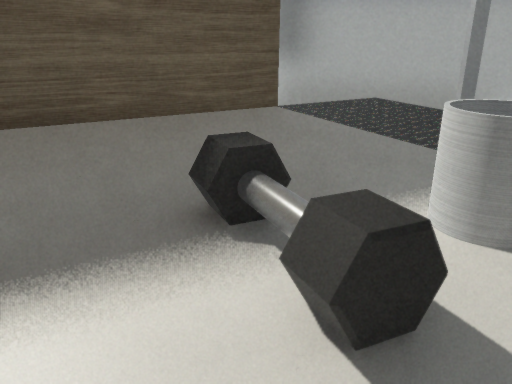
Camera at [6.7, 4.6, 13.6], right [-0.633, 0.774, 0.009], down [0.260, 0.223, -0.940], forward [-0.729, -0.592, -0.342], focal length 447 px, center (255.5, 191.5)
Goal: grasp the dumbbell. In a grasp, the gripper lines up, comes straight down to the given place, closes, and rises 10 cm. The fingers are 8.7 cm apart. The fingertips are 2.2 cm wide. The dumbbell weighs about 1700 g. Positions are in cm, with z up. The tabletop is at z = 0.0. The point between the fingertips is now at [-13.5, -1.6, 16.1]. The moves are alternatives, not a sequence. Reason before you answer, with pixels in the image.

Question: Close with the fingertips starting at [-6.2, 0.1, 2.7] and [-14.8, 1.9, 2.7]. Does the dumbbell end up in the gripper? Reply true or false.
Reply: Open fingertips: [385, 355] and [497, 277]
Their height above the table: 2.7 cm
Way in: clear.
Between the pads: nothing. They close 0.3 cm to the side of it.
Answer: false

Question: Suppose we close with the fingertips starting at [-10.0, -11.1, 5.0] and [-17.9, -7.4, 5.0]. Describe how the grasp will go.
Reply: Open fingertips: [225, 194] and [354, 174]
Their height above the table: 5.0 cm
Way in: clear.
Between the pads: nothing. They close 0.9 cm short of it.
Answer: The fingers miss it, and close on air.
